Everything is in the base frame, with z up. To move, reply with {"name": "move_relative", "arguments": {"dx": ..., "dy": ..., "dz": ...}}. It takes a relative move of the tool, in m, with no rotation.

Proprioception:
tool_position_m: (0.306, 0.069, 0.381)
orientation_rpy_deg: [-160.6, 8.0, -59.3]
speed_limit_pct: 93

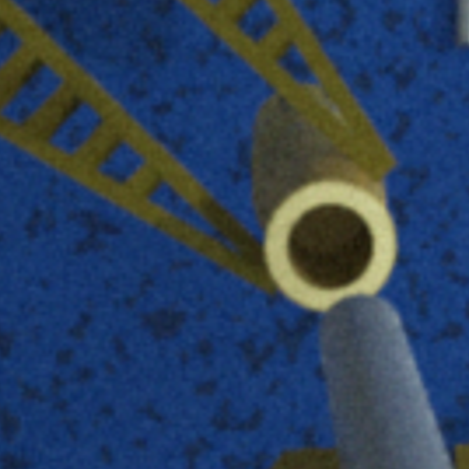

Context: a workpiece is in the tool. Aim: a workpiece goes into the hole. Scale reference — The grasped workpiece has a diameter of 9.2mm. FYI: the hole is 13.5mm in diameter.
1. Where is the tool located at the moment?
(0.306, 0.069, 0.381)

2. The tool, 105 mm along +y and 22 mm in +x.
{"name": "move_relative", "arguments": {"dx": 0.022, "dy": 0.105, "dz": 0.000}}
